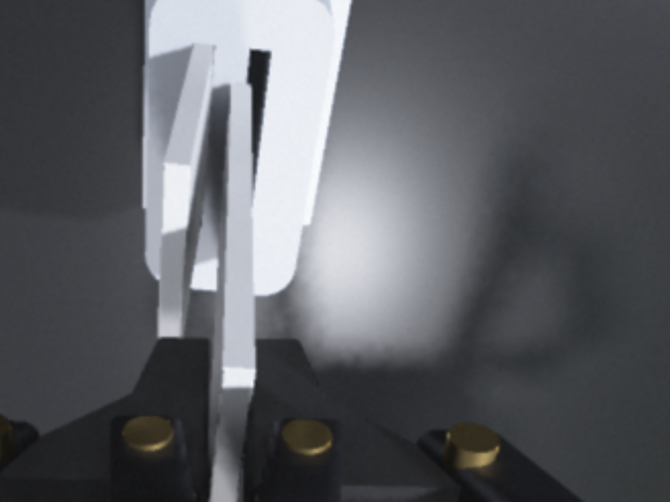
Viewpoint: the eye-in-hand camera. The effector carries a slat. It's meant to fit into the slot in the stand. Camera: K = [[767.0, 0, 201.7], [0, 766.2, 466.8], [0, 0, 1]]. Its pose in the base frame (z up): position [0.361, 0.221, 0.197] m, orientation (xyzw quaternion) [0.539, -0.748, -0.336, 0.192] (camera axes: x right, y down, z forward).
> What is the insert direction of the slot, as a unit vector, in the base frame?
[0.00, 0.00, -1.00]
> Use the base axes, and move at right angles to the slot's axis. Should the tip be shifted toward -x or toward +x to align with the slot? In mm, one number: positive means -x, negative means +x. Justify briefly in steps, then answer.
Move to the right ≈ 2.5 mm, along [-0.40, -0.92, 0.00]
Move further from the camera ≈ -5.0 mm, along [-0.92, 0.40, 0.00]
x: 2.5 × -0.4 + -5.0 × -0.92 = 3.6 mm
Answer: -3.6
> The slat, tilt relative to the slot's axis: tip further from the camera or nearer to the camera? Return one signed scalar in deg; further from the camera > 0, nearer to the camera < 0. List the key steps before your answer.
Tip at (232, 175)
50 mm back along its center line: (229, 346)
If it were straight, that would be at (215, 340)
The difference has a component of 4.8 px further from the camera
At about 6.03 px/mm, that's 4.8 / 6.03 = 0.8 mm
Its back end leans asin(0.8 / 50) = 1° that way, so its tip points nearer to the camera
Answer: -1
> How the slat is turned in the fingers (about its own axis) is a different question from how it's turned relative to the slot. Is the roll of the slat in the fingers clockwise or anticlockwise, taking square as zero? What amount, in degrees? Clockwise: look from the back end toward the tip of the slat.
4° clockwise
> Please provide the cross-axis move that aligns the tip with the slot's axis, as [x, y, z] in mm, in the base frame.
[3.6, -4.3, 0.0]
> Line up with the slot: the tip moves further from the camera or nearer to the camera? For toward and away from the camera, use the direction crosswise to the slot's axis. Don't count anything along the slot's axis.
Nearer
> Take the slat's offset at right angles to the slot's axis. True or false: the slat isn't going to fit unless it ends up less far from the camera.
True
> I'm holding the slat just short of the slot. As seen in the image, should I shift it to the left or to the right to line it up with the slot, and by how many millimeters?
To the right, 2.5 mm
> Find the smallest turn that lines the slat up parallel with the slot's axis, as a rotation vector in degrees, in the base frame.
[-2, 2, 0]
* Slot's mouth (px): (249, 148)
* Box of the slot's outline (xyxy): [230, 48, 272, 232]
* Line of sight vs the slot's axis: 23°
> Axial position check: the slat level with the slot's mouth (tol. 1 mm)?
Yes
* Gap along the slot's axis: 0.4 mm
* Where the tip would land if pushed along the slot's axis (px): (232, 174)
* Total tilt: 2°
